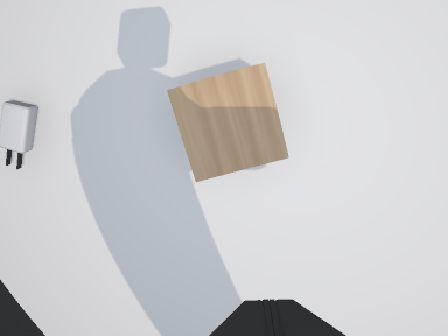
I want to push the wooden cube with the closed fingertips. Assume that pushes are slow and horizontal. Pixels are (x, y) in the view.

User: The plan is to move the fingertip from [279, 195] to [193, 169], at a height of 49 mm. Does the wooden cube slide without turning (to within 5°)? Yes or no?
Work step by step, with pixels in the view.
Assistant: In the view, it goes mostly left.
The center of mass is at [229, 118].
The push's line passes below the center of mass.
Pushing left, below the center of mass, turns it clockwise.
Answer: No
